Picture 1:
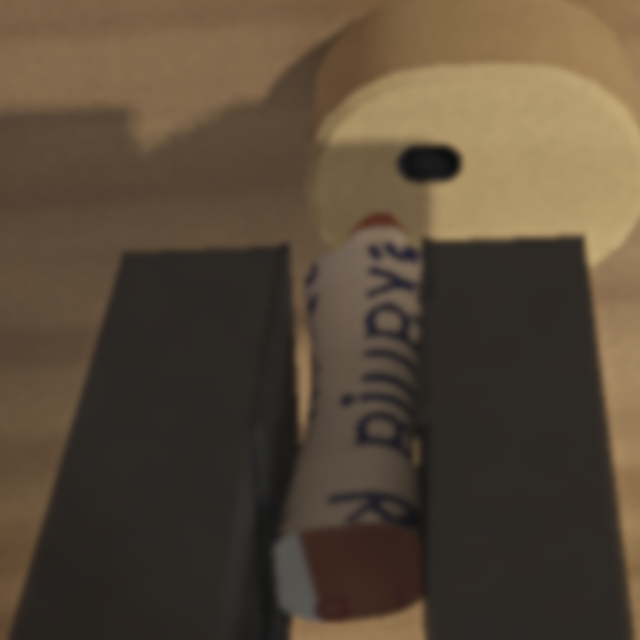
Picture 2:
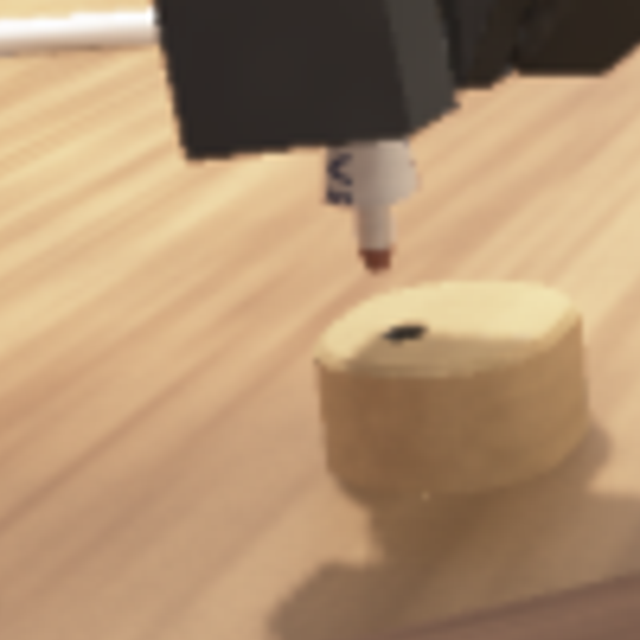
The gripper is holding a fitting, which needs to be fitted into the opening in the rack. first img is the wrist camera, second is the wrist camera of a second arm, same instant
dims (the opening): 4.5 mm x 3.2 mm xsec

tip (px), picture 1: (379, 221)
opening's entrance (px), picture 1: (429, 163)
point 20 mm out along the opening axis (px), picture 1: (426, 369)
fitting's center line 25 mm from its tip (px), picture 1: (352, 529)
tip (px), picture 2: (378, 269)
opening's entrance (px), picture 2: (404, 332)
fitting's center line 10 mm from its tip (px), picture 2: (367, 149)
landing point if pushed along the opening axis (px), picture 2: (386, 344)
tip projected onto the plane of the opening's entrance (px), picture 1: (382, 163)
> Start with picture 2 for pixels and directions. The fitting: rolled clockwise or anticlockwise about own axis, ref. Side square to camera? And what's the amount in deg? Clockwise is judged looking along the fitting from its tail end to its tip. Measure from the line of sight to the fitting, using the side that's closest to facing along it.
Unclear from this view: somewhere between 57° clockwise and 4° anticlockwise. I'd look again from closer, or from another side.
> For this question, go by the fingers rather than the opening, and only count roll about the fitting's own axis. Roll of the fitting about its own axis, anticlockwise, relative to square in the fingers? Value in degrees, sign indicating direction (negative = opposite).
8
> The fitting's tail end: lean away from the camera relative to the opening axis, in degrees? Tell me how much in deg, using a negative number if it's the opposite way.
-2
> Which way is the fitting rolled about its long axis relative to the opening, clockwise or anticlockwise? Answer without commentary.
anticlockwise
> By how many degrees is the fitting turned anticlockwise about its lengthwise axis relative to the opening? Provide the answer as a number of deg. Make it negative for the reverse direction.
8
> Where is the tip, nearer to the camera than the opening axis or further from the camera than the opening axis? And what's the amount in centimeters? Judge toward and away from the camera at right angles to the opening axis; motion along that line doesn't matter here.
nearer, 0.3 cm
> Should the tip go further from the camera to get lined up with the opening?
yes
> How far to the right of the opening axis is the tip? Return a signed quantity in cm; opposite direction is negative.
-0.2
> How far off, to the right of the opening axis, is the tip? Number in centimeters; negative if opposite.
-0.2
